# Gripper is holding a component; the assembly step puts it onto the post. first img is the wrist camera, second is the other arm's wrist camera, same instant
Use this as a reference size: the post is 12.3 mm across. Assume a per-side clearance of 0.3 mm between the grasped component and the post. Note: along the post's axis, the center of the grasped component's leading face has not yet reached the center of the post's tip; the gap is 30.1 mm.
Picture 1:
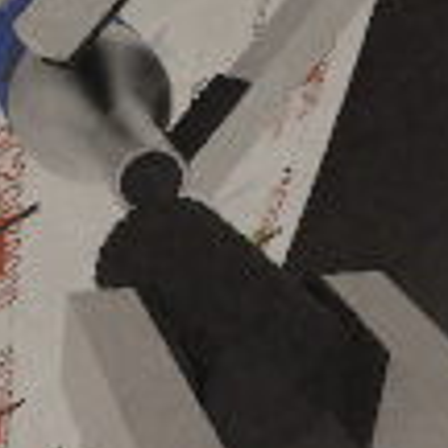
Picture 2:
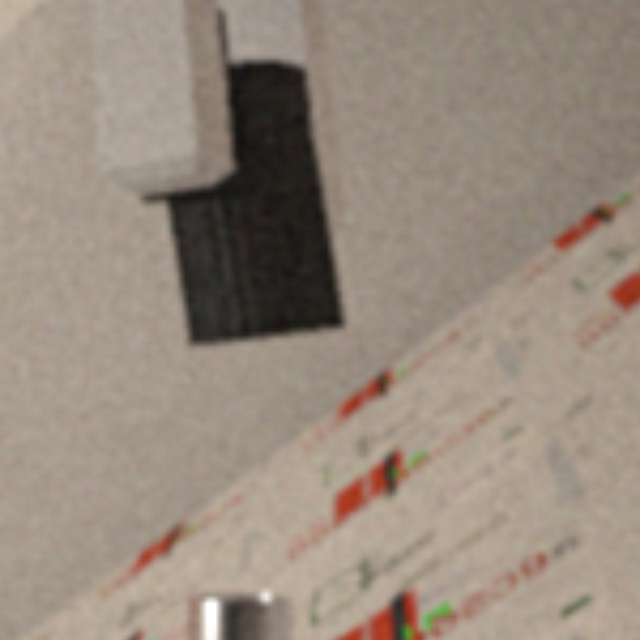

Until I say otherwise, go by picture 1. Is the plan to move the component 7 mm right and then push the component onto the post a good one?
Not yet. Tilt the component's rear end 10° left, pivoting on its leading end. Then make that move, and push it straight on.
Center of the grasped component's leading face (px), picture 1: (161, 261)
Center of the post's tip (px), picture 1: (151, 181)
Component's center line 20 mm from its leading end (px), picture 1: (233, 335)
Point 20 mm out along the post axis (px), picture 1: (189, 232)
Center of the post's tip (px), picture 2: (241, 596)
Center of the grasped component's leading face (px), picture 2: (267, 337)
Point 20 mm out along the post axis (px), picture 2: (239, 418)
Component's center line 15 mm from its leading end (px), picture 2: (247, 211)
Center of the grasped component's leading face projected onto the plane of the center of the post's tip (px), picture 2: (272, 594)
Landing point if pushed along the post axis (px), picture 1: (107, 180)
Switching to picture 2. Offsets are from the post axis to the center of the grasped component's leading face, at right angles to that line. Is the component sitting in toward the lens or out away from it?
out
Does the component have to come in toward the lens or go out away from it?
in
